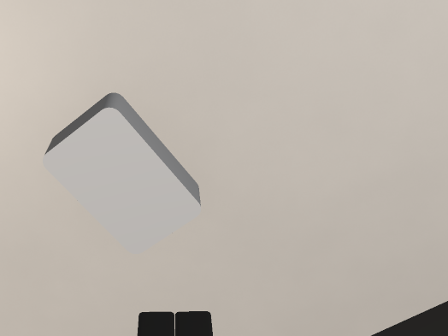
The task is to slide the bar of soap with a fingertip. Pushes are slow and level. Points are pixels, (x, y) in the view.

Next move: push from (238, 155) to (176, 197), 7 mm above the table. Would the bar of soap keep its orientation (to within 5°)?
No
